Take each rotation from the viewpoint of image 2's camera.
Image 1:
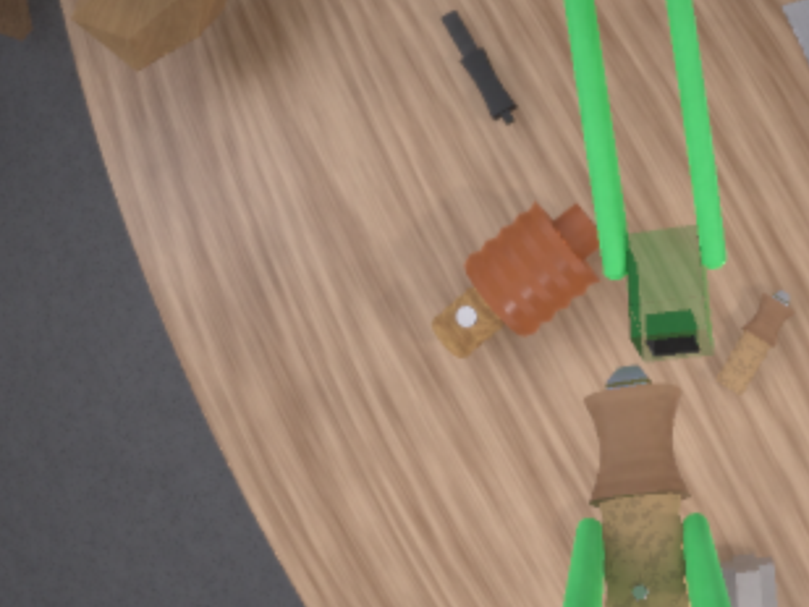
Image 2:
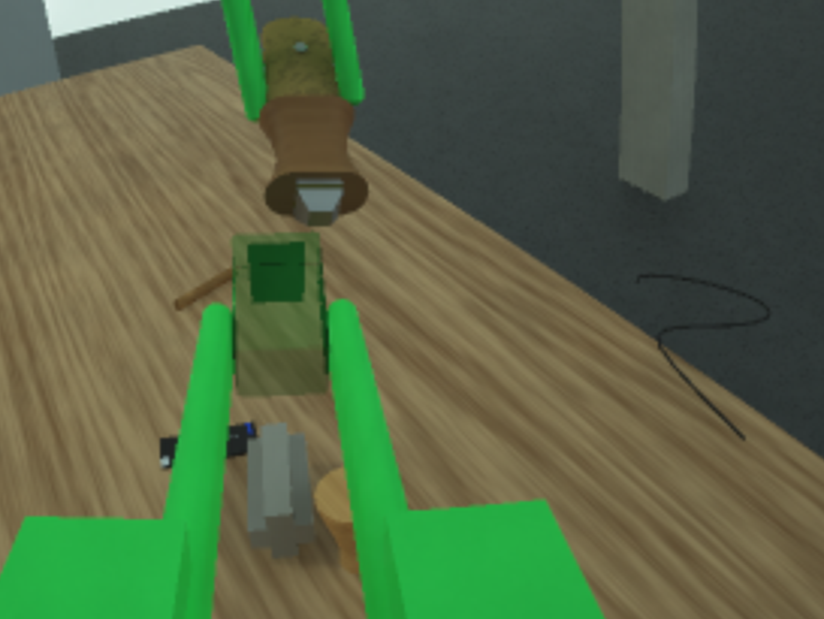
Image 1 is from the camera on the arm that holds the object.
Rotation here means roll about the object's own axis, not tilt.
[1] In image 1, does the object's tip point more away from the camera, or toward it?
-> away
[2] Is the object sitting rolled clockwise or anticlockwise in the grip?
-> clockwise
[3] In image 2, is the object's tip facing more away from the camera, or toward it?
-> toward
